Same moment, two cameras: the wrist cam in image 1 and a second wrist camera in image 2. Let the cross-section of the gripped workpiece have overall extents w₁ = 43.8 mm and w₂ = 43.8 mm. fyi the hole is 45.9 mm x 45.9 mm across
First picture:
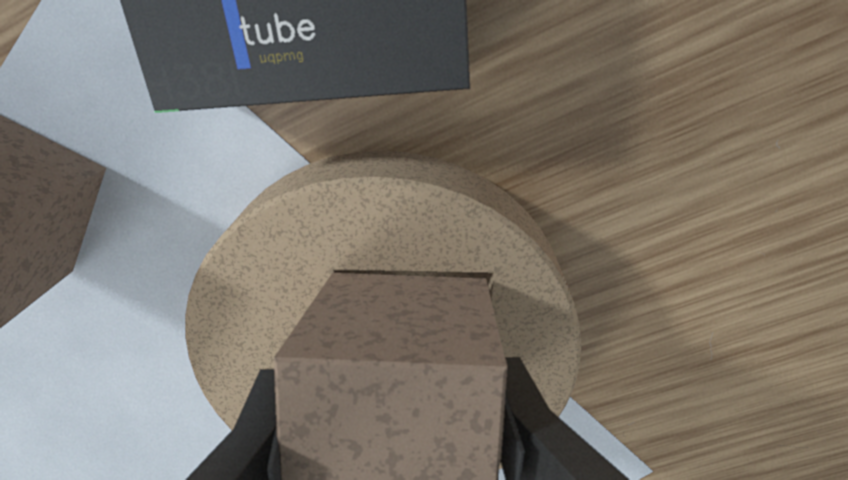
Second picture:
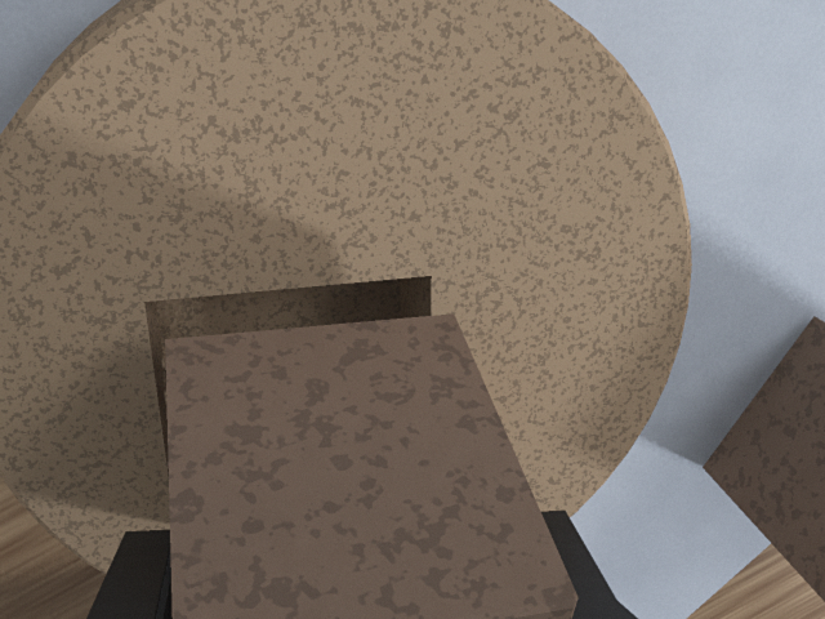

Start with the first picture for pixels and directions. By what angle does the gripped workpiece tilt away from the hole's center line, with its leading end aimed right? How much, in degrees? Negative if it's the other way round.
1

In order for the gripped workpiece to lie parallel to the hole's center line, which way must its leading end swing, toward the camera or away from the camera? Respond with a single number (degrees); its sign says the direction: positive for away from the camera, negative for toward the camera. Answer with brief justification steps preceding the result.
If it were straight, the gripped workpiece would be seen about 38° from end-on
It's seen about 26° from end-on
Its tail end leans 38 - 26 = 12° toward the camera, so its leading end points away from the camera
Final answer: -12

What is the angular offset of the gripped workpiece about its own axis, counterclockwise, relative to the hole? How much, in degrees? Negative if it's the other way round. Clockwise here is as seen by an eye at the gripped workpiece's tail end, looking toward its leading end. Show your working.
Across its leading end, its midline runs from (336,342) to (479,348)
Matched to the hole, that would run from (336,343) to (479,347)
So it's rolled about 1° clockwise
Final answer: -1

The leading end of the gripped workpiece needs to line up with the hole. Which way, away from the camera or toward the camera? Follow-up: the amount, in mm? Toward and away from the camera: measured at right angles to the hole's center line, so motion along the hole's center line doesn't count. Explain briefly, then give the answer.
The first picture: leading end at (407,345), hole at (413,336)
The second picture: leading end at (313,426), hole at (300,410)
Let g be the gap along the axis, d the offset away from the first picture's camera, and s the offset to the right in the first picture
s ≈ -1.6 mm
In the first picture it looks 2.9 mm out along the axis: 0.61 g + 0.8 d + 0.01 s = 2.9
In the second picture it looks 3.0 mm out along the axis: 0.53 g - 0.83 d - 0.2 s = 3.0
Solving: g = 4.9 mm, d = -0.1 mm
Final answer: away, 0.1 mm
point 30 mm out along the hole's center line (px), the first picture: (407,408)
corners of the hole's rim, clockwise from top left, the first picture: (333,269), (493,272), (485,395), (343,391)
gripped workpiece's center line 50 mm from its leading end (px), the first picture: (390,453)
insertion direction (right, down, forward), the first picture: [0.03, -0.45, 0.89]
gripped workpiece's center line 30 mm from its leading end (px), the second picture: (344,576)
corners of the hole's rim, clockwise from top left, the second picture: (144,301), (431,275), (428,500), (177,537)
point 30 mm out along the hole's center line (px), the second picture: (325,520)
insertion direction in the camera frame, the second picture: [-0.23, -0.42, 0.88]
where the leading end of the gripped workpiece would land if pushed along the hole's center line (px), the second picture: (309,410)
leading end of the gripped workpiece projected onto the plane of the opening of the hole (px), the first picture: (408,335)

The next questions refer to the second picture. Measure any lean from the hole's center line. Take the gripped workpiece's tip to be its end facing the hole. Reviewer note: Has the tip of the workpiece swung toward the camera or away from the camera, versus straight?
The tip has swung 13° toward the camera.

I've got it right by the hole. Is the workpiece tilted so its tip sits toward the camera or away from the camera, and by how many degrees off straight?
Tip toward the camera, 13°
